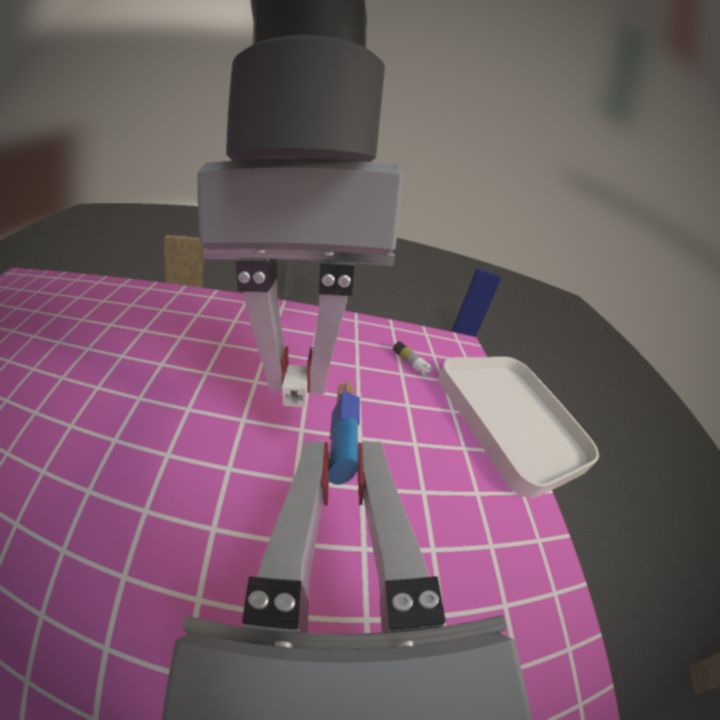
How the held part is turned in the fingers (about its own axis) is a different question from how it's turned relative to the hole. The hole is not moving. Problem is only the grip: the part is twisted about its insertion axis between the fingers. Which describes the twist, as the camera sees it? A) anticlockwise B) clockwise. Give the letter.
B
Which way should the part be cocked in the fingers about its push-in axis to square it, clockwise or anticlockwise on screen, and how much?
anticlockwise, 23°
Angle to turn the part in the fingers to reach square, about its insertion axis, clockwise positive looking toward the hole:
-23°
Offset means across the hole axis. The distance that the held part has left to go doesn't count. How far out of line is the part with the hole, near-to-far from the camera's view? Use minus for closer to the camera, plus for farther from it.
-12 mm
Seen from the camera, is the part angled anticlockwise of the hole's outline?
No
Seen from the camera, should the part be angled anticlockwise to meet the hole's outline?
Yes
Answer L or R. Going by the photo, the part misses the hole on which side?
R
